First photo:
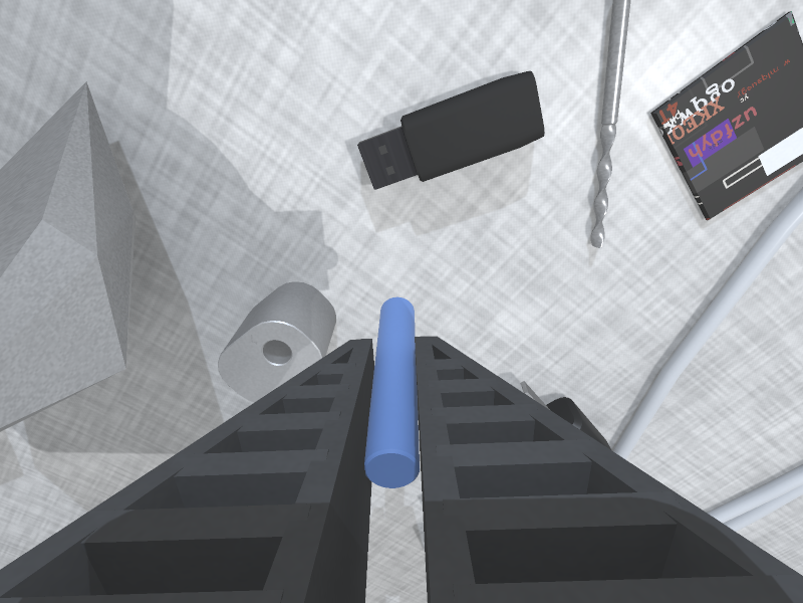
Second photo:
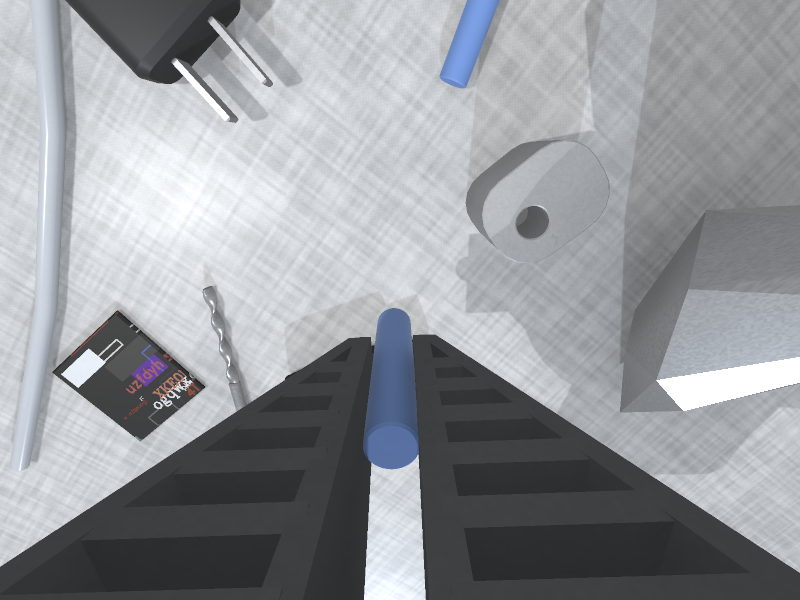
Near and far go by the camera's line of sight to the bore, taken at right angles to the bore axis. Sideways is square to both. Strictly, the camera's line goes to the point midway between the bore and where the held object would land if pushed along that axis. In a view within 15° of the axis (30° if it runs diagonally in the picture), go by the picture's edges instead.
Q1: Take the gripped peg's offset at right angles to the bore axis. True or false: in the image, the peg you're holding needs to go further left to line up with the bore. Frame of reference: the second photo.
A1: False
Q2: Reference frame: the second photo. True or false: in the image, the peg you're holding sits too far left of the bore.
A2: True
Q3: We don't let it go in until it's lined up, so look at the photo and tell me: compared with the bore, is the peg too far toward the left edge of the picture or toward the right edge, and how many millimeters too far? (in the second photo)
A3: Toward the left edge, 38.7 mm
